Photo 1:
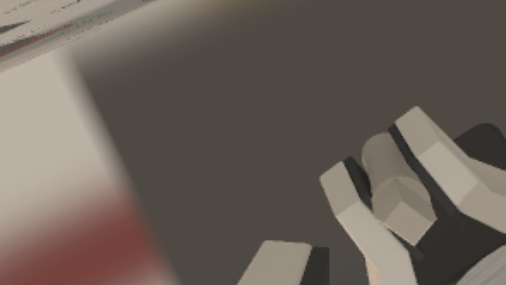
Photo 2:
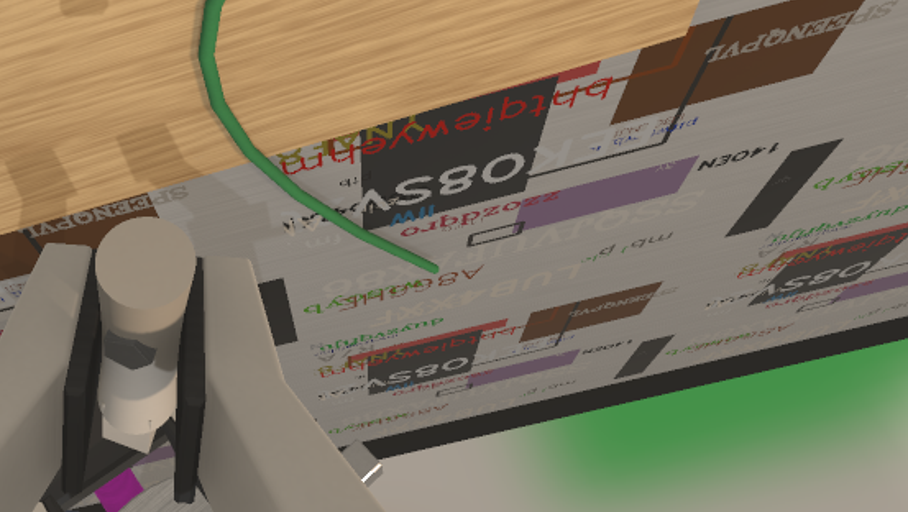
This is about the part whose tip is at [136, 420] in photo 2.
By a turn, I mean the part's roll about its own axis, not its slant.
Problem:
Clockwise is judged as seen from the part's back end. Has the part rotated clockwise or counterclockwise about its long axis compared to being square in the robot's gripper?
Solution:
Clockwise
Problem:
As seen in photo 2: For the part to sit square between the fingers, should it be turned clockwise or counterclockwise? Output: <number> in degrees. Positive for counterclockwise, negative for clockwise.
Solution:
15
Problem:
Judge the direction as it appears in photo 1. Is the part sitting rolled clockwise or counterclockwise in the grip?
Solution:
Counterclockwise
